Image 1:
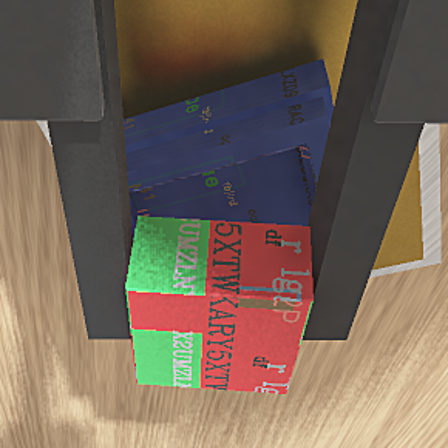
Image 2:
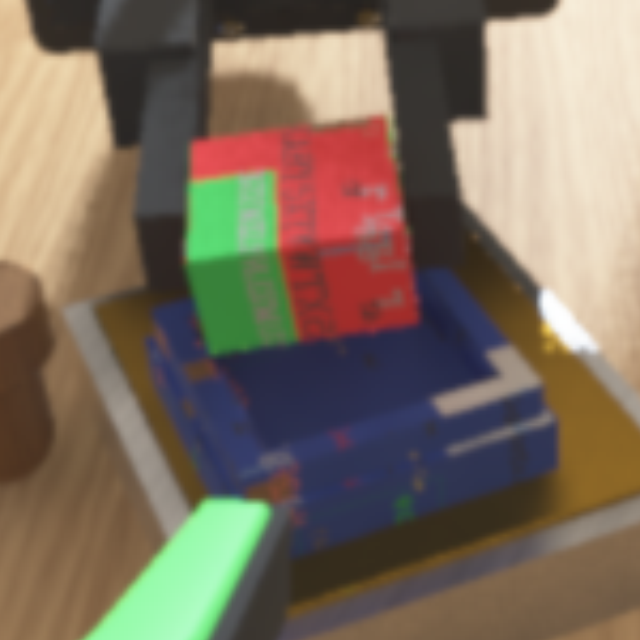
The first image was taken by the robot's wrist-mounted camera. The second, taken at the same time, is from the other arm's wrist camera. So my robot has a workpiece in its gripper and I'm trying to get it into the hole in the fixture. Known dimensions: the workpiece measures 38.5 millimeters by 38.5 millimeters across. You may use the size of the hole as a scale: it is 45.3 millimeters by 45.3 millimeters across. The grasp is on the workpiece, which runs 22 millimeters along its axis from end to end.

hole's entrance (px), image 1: [231, 242]
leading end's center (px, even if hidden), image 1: [219, 275]
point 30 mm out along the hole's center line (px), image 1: [236, 328]
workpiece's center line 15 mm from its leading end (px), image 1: [215, 324]
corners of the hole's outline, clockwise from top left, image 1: [120, 199], [300, 150], [328, 280], [178, 312]
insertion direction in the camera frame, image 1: [0.01, -0.79, 0.62]
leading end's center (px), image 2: [311, 276]
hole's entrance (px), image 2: [339, 345]
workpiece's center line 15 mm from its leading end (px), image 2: [297, 213]
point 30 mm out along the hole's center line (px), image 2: [324, 215]
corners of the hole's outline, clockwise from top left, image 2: [194, 317], [401, 258], [492, 374], [267, 445]
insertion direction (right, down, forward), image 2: [0.05, 0.81, 0.59]
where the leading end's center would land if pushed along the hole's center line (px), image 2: [319, 339]
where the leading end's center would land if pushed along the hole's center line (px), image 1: [217, 235]

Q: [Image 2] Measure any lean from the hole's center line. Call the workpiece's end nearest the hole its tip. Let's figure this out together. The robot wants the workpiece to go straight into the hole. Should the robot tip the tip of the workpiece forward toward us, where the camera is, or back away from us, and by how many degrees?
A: Forward toward us, 4 degrees.

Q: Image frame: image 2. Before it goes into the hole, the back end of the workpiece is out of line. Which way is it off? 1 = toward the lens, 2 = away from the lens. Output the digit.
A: 1

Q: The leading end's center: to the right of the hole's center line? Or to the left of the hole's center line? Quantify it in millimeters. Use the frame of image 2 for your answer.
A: 3.8 mm left

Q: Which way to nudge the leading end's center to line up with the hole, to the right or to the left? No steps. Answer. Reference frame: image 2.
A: right

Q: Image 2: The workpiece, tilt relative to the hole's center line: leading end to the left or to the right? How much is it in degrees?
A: 4 degrees right

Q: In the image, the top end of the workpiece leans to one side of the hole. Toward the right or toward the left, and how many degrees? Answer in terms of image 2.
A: Toward the left, 4°

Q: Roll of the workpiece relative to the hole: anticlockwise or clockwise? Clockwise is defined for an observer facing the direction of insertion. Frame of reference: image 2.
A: clockwise

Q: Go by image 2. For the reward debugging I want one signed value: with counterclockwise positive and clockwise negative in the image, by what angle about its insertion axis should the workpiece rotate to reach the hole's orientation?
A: 19°

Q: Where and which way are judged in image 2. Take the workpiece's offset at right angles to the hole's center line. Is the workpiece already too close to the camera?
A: No

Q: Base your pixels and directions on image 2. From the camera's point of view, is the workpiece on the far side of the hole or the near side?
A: The far side

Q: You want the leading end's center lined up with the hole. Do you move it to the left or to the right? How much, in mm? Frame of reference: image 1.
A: 3.6 mm right

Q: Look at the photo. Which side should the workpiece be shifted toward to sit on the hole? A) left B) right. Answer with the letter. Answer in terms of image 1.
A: B
